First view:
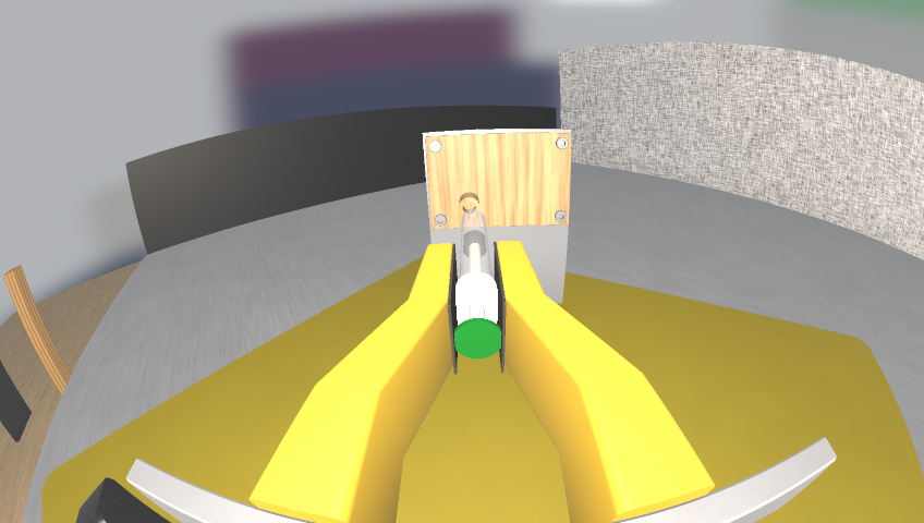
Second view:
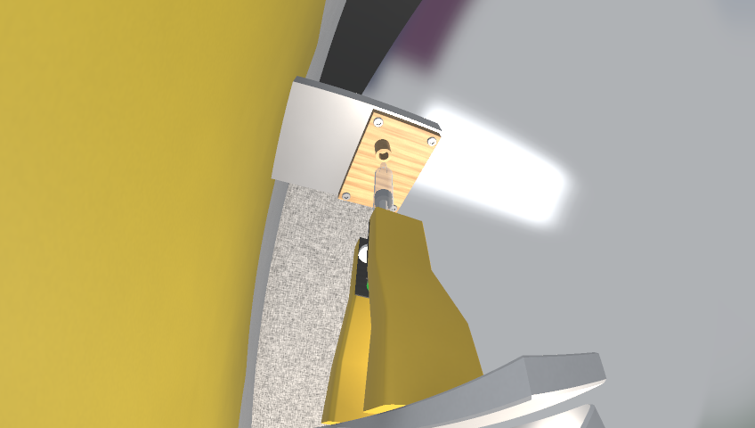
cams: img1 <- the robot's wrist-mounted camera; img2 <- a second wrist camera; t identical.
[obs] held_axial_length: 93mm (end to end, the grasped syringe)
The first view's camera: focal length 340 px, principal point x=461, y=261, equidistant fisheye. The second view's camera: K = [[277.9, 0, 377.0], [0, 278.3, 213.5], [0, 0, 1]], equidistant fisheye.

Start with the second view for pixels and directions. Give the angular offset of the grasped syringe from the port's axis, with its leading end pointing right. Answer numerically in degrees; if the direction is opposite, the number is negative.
+5

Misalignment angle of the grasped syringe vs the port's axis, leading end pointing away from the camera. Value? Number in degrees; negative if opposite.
+3

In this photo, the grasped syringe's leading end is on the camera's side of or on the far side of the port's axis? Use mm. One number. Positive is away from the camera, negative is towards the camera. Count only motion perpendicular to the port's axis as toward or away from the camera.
+1.6

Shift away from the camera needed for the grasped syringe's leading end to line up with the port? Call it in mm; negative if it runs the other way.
-1.6
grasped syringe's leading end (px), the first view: x=473, y=211
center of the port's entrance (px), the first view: x=469, y=207
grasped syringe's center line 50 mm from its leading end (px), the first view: x=475, y=260
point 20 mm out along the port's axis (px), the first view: x=469, y=218
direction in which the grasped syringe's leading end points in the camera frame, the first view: [0.02, -0.49, 0.87]
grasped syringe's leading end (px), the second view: x=383, y=164
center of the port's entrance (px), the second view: x=383, y=155
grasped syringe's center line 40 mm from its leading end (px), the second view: x=383, y=203
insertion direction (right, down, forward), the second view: [-0.07, -0.69, 0.72]
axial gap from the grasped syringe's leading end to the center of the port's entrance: 8.3 mm
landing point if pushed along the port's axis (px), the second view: x=382, y=157
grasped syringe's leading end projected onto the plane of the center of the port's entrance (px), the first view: x=473, y=207

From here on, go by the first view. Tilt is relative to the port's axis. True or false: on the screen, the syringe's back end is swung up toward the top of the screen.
False
